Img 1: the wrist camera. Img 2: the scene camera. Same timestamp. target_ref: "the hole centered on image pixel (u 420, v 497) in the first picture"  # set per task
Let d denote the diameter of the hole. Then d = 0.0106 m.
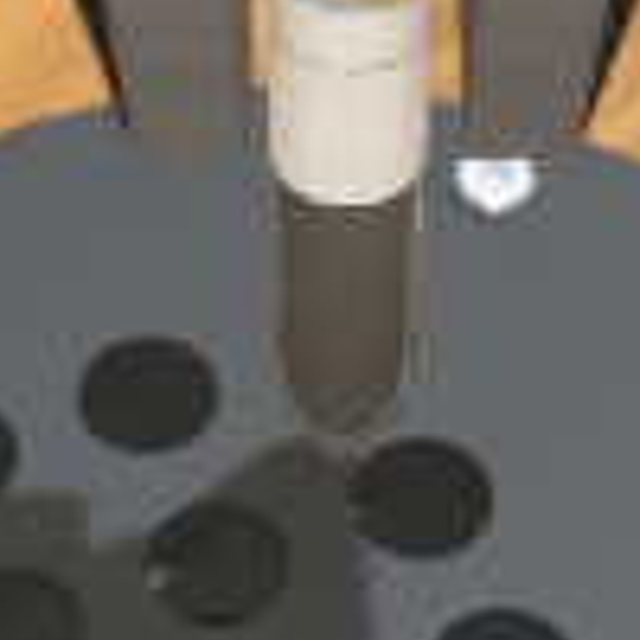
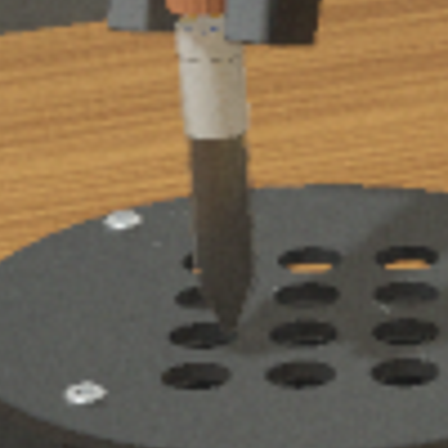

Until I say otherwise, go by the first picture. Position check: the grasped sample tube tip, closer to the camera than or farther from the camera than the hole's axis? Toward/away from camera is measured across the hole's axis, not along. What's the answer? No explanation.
farther

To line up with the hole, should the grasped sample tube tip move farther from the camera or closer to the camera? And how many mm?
closer, 2.4 mm

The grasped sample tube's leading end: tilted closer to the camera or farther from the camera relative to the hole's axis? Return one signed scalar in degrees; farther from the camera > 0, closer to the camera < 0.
-1

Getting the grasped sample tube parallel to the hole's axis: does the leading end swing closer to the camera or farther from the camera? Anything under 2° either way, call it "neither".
neither

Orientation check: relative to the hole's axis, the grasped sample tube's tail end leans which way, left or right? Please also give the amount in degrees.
right, 1°
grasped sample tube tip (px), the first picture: (339, 448)
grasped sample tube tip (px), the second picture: (230, 331)
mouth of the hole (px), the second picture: (202, 335)
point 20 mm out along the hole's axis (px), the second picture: (196, 213)
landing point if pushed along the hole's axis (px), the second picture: (230, 346)
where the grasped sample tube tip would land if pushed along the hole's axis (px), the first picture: (339, 467)

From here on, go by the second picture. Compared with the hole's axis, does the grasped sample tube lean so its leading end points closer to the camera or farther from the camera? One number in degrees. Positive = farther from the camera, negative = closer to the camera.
1

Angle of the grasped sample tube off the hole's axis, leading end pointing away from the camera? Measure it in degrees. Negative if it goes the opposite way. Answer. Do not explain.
1
